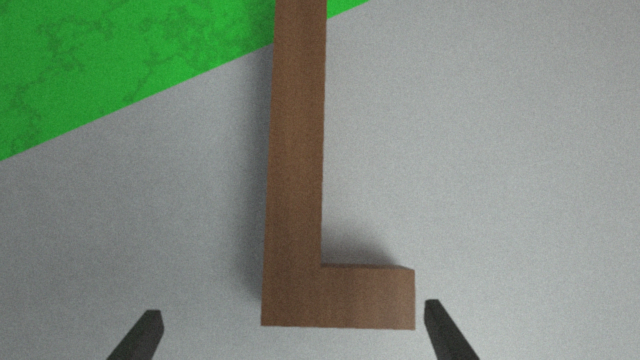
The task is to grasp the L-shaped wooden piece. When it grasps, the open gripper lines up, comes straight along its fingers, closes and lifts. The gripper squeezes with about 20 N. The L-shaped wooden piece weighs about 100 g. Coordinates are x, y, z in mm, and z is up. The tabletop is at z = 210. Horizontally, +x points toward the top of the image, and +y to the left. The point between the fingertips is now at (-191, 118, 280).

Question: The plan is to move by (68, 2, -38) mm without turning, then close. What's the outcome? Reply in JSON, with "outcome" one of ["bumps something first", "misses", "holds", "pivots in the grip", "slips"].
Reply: {"outcome": "holds"}

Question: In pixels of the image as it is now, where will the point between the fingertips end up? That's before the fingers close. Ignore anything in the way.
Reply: (296, 147)

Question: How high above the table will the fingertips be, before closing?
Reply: 33 mm

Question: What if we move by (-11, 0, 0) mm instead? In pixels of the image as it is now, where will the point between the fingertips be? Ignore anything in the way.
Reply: (293, 350)

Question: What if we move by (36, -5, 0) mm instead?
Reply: (309, 209)

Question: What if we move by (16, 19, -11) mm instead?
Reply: (245, 266)

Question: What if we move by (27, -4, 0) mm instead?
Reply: (304, 236)
